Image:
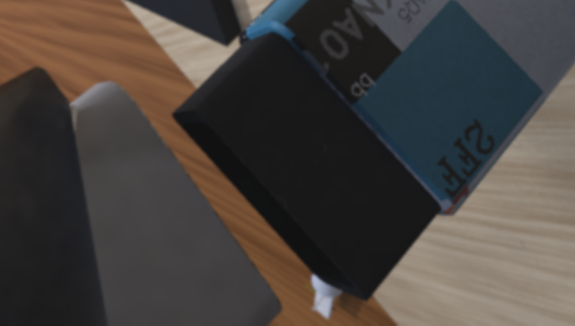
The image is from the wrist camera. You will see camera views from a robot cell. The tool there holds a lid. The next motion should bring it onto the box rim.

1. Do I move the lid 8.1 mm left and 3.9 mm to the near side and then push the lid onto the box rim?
Not yet. That move goes the wrong way. Tilt the lid's back end 5.1° right, pivoting on its leading end. Twist it 3.4° counterclockwise, as seen from its back end. Shift the lid 8.1 mm right and 3.9 mm to the near side. Then guide it straight on.
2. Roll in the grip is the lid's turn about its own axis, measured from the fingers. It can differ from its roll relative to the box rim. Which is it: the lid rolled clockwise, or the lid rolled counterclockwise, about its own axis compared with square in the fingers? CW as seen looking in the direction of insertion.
counterclockwise
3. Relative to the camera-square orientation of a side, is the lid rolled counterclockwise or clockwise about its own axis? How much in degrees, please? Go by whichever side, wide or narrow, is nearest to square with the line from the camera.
16.6° clockwise
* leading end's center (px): (182, 188)
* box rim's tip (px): (261, 200)
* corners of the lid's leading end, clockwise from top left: (92, 83), (119, 78), (295, 320), (234, 279)
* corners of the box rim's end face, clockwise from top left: (168, 113), (196, 109), (373, 305), (319, 280)
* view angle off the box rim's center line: 77.1°
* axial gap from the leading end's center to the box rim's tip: 5.5 mm
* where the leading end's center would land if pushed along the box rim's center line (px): (210, 159)
